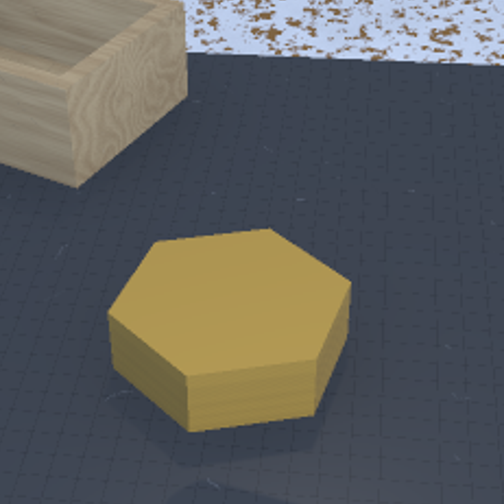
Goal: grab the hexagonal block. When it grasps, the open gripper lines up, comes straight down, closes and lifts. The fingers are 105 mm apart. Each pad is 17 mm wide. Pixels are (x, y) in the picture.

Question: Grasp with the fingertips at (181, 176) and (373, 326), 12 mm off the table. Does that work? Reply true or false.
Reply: false
